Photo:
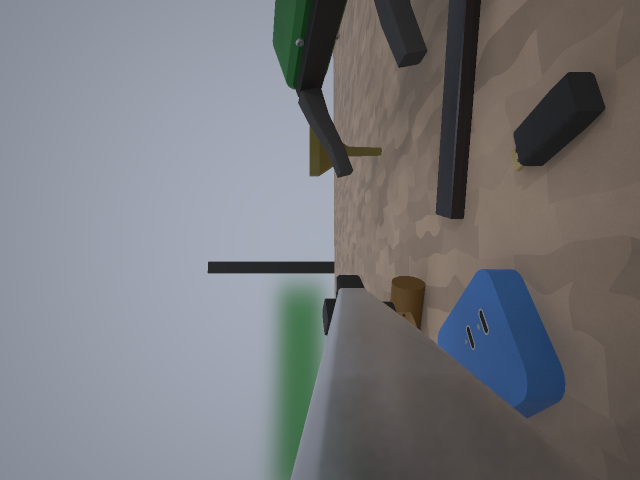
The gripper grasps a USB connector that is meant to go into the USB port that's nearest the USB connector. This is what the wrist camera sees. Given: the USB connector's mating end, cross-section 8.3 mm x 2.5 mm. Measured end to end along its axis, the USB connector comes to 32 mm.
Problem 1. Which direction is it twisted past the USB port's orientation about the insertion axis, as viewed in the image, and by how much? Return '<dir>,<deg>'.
counterclockwise,20
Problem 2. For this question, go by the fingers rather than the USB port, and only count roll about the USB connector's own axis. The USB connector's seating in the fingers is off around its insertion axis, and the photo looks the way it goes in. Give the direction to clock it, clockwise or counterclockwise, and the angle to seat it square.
counterclockwise, 20°
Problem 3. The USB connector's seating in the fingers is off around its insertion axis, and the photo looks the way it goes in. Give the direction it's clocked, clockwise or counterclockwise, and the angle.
clockwise, 20°
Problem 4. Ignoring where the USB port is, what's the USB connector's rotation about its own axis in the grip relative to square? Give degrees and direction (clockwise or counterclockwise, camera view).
20° clockwise
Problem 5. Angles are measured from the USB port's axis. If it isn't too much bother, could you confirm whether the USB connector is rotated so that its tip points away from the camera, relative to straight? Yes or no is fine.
Yes
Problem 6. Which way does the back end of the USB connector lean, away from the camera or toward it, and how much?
Toward the camera, 7 degrees.
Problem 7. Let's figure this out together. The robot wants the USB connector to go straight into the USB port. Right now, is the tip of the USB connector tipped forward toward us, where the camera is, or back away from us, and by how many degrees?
Back away from us, 7 degrees.
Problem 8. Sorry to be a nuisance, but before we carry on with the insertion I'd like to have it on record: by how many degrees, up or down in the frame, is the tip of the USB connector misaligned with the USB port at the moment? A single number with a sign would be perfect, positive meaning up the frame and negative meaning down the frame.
-3°
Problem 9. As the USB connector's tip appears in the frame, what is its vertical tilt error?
Tip tilted down
